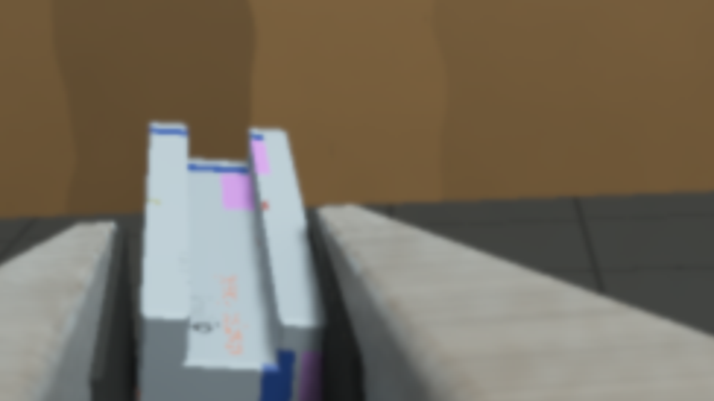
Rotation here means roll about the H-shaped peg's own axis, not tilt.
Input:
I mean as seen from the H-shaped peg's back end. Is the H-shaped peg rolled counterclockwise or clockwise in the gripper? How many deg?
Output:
clockwise, 8°

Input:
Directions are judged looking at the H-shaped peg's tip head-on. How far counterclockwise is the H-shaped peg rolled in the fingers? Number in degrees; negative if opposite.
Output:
8

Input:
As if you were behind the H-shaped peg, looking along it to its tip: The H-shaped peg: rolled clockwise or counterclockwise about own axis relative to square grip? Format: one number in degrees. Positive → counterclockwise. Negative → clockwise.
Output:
-8
